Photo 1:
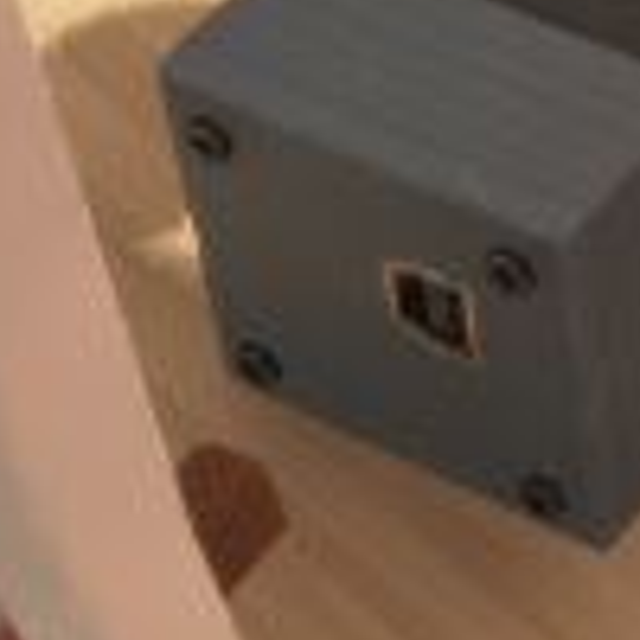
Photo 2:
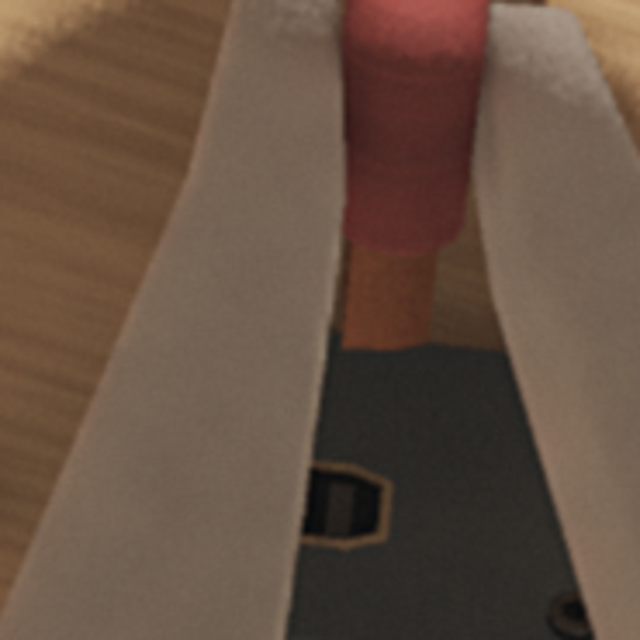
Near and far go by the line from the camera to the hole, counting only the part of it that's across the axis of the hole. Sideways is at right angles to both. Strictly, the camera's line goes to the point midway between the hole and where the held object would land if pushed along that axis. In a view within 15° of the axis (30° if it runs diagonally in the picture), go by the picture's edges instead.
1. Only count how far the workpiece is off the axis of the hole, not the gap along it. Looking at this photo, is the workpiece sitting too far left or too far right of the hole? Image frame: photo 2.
It's sitting too far right.
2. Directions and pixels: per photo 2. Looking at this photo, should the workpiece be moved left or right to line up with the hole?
It should be moved left.
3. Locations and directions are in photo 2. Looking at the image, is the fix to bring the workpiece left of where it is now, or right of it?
The fix is to bring it left.
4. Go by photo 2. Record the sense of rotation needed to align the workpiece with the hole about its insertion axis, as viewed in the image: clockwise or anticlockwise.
clockwise
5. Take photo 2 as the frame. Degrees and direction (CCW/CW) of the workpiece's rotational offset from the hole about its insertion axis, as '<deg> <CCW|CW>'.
6 CCW
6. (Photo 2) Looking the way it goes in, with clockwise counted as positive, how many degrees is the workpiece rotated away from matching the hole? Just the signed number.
-6
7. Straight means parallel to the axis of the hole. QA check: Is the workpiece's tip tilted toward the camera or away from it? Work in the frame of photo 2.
The tip is tilted 4° toward the camera.
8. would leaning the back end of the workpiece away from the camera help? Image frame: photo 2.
no
